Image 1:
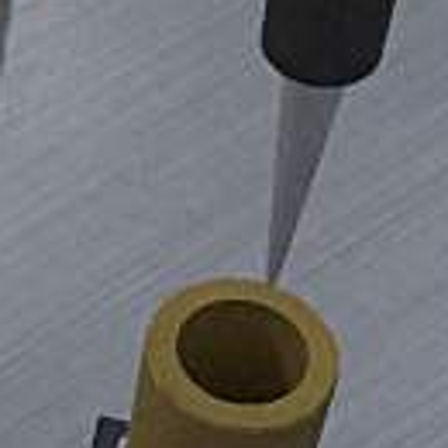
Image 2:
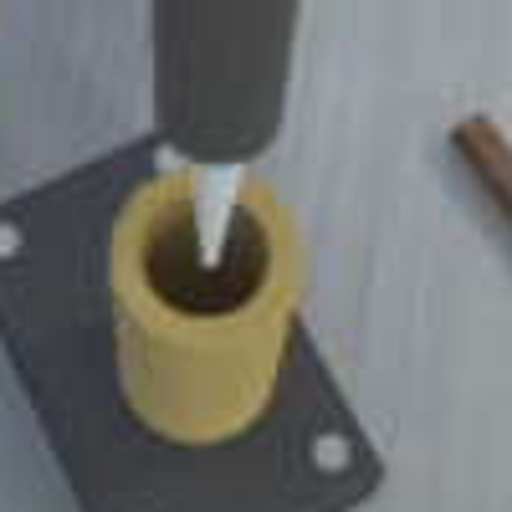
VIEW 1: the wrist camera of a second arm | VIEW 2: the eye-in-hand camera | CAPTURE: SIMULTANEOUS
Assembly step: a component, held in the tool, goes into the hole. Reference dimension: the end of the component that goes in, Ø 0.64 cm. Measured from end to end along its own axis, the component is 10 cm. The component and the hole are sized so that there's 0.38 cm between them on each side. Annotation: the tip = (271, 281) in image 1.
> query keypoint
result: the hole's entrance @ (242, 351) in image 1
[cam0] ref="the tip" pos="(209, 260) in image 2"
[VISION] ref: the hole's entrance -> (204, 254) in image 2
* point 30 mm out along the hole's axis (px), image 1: (288, 161)
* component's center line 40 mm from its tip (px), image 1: (327, 14)
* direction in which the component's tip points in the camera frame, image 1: [0.05, 0.60, 0.80]
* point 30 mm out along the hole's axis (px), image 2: (211, 156)
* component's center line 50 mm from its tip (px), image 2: (222, 29)
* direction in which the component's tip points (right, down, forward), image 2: [0.05, 0.49, 0.87]
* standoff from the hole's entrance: 9 mm
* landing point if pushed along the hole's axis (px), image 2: (207, 284)
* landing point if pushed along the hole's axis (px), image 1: (258, 331)

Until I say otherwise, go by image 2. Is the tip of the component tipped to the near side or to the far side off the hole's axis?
near side

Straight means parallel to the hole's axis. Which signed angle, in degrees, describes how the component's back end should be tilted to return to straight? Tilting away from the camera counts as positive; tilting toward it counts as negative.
-3.5°

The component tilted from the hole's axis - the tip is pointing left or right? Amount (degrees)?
right, 0.4°

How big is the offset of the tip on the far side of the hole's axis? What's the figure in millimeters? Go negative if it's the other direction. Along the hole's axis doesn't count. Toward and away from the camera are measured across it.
-3

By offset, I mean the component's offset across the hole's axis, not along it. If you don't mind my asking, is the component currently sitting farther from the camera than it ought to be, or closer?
closer
